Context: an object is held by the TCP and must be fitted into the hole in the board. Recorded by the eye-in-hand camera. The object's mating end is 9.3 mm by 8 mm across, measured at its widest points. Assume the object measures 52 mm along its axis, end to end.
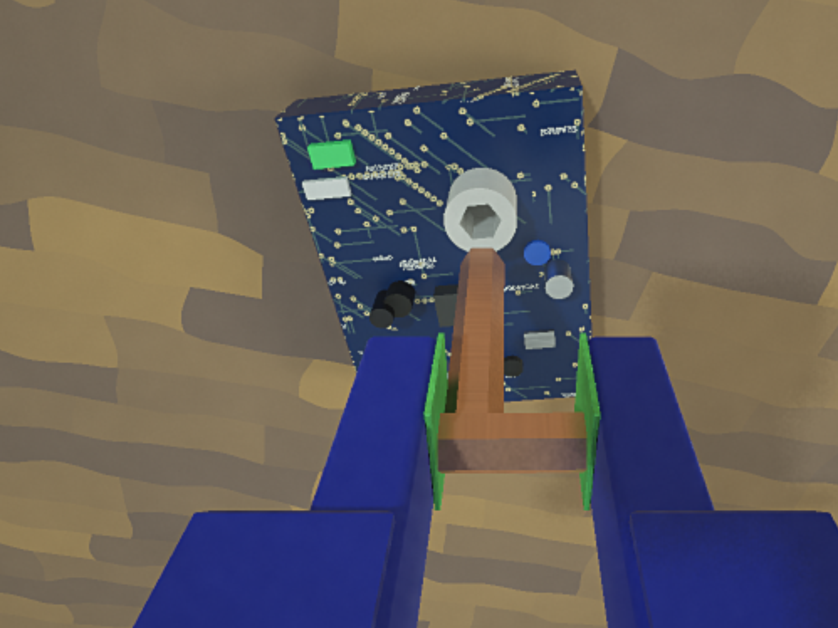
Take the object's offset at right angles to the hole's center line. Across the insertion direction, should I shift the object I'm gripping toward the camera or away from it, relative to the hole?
I should shift it toward the camera.
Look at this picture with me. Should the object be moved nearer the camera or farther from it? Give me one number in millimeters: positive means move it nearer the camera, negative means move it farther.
+4.9 mm
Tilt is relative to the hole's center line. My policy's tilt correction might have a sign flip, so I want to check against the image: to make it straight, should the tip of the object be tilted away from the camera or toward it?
The tip should be tilted away from the camera.
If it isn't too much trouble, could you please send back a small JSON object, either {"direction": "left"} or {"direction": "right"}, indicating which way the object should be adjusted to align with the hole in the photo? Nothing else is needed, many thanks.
{"direction": "left"}
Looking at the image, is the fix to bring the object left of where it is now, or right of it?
The fix is to bring it left.
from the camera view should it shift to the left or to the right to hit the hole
to the left
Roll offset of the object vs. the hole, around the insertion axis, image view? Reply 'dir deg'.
cw 5.9
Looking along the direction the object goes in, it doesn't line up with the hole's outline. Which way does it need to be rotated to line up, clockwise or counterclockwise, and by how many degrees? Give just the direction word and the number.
counterclockwise 5.9
